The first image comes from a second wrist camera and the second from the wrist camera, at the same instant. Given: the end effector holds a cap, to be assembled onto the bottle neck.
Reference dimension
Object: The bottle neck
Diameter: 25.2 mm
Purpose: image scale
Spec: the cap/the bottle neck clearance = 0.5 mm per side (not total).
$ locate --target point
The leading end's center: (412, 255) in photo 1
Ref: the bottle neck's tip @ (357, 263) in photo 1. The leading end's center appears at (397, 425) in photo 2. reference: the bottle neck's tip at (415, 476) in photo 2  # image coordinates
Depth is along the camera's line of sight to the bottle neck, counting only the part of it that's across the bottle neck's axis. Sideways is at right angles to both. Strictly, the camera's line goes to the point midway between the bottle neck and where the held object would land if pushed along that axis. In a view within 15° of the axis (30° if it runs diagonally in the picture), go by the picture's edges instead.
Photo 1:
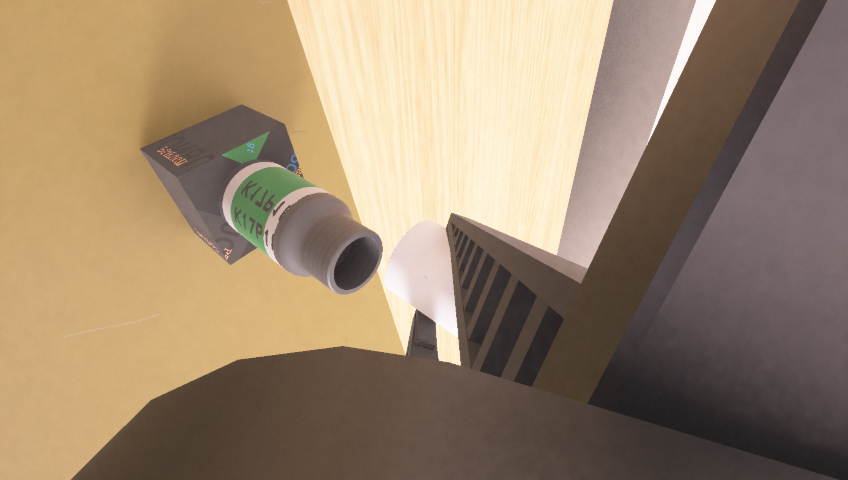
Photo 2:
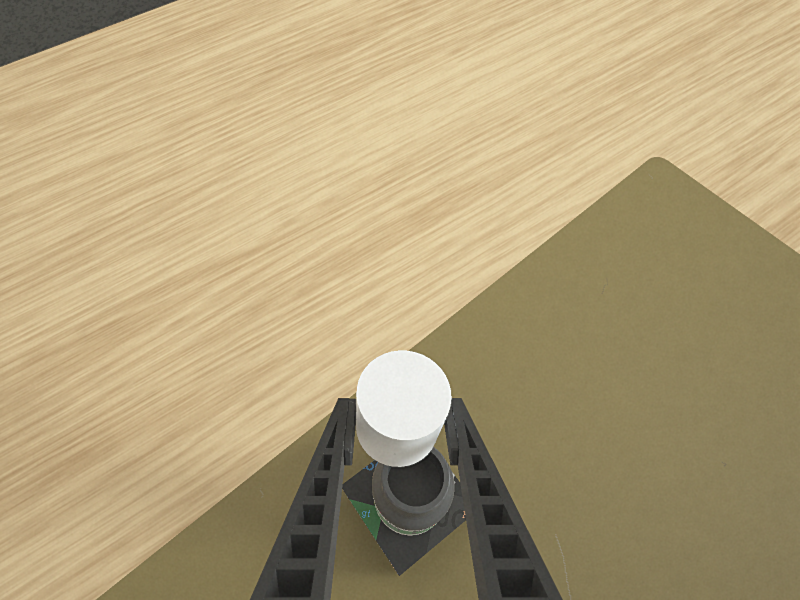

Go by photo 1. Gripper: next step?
Tilt the cap's tail end 7° closer to the camera, pivoting on its leading end. Move the cap 13 mm down in the image and 12 mm closer to the camera. Then slide it straight on.
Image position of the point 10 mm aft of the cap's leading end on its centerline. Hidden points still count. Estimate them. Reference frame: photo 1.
(433, 269)
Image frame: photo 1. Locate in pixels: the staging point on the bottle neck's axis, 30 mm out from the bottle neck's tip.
(421, 306)
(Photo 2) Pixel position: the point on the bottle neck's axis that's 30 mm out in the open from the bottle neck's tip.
(419, 461)
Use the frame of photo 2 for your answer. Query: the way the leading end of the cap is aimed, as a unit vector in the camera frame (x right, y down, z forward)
[-0.06, 0.55, 0.84]
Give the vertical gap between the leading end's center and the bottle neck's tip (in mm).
10
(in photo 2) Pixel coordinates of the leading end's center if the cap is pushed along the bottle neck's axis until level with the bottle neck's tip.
(396, 431)
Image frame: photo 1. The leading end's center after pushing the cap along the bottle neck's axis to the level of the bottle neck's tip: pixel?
(393, 244)
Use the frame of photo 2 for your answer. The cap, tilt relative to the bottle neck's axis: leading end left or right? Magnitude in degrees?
4° left
